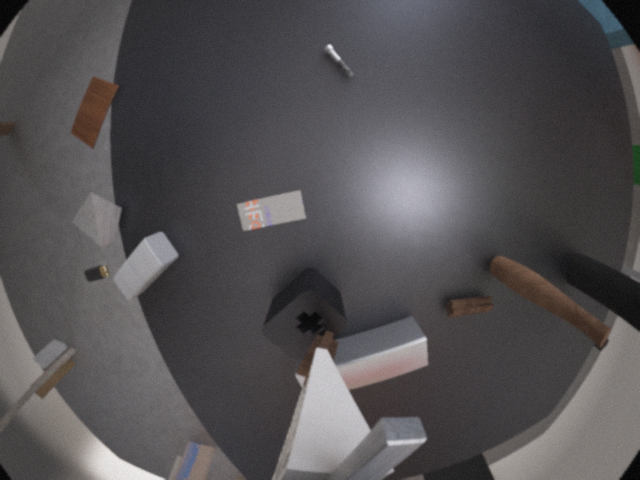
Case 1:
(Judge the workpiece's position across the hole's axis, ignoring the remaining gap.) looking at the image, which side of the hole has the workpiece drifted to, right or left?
right

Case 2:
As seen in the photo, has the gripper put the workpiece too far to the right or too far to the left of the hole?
It has put it too far to the right.

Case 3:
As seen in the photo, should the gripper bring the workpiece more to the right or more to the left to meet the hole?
It should bring it more to the left.

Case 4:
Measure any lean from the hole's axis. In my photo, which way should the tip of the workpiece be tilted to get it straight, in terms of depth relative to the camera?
Toward the camera

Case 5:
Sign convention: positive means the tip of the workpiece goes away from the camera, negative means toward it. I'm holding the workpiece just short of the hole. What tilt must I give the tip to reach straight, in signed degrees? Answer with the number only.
-19

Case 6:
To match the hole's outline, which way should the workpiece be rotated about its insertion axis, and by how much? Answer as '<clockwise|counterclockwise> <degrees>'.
clockwise 31

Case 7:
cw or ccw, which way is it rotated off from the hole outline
ccw

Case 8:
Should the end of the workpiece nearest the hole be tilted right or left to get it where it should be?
left

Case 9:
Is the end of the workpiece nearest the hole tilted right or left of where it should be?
right

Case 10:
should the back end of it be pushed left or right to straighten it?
right

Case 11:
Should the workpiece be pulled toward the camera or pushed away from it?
pulled

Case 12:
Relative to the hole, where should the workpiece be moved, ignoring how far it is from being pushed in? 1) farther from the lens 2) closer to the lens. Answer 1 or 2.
2

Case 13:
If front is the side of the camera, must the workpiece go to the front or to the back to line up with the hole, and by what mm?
To the front, 14.4 mm.
